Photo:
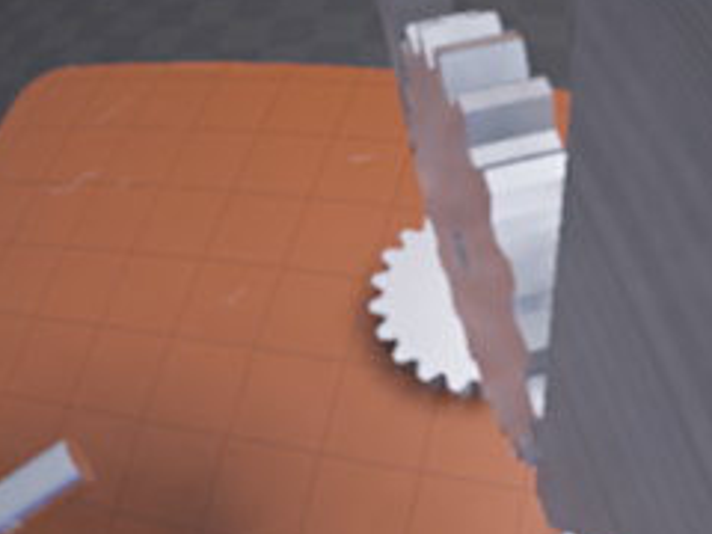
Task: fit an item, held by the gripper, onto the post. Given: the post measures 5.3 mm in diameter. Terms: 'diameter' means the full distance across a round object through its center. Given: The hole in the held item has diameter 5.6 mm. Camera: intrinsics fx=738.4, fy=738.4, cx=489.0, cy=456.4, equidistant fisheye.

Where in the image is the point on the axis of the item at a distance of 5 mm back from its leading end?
[506, 237]
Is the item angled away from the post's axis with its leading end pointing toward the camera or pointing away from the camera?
Away
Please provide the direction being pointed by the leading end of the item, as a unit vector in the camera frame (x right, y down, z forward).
[-0.95, 0.29, -0.10]
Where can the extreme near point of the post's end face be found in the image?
[72, 464]
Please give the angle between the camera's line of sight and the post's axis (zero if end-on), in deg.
72.9
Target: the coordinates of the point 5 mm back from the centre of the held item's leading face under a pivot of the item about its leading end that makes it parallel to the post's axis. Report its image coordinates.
[501, 229]
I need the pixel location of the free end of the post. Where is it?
[79, 460]
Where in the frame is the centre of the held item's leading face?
[460, 249]
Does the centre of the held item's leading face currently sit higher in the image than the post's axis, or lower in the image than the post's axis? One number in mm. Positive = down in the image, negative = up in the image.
+0.5
